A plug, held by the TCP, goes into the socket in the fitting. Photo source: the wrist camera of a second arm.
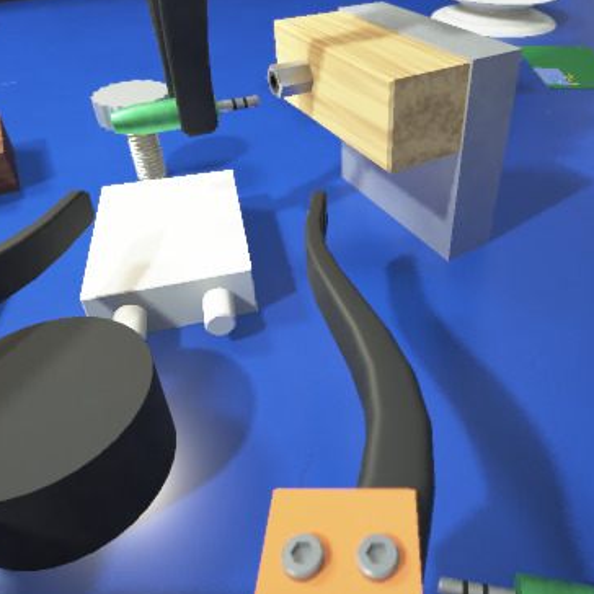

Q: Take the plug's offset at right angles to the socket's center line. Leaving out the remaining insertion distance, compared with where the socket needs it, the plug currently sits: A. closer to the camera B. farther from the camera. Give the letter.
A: B

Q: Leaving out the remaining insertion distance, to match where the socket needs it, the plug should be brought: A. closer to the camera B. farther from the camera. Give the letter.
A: A

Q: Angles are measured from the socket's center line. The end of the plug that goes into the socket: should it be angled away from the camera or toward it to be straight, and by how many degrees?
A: Away from the camera, 4.7°

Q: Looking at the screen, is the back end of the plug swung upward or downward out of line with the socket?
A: upward

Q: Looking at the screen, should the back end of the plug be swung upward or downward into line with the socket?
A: downward

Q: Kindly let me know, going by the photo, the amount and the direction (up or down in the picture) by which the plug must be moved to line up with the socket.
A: Up, 5 mm
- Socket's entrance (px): [273, 82]
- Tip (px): [258, 100]
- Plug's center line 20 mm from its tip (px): [195, 110]
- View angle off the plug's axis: 74.3°
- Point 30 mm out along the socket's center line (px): [175, 102]
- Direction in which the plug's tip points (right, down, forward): [0.88, -0.25, 0.41]
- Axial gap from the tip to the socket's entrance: 3 mm
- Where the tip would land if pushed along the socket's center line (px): [267, 98]
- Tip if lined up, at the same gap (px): [264, 84]
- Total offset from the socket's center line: 10 mm
